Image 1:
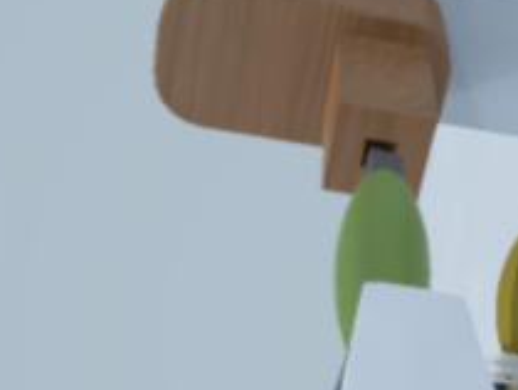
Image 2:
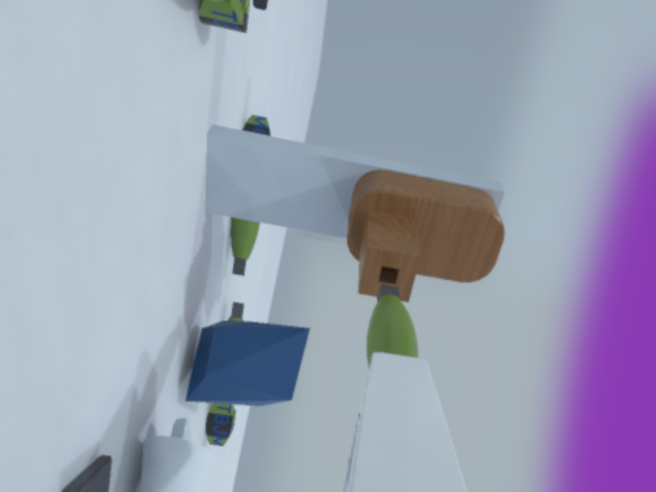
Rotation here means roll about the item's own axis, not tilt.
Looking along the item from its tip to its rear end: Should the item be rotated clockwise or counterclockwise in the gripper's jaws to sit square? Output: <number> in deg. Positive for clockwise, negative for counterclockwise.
+5
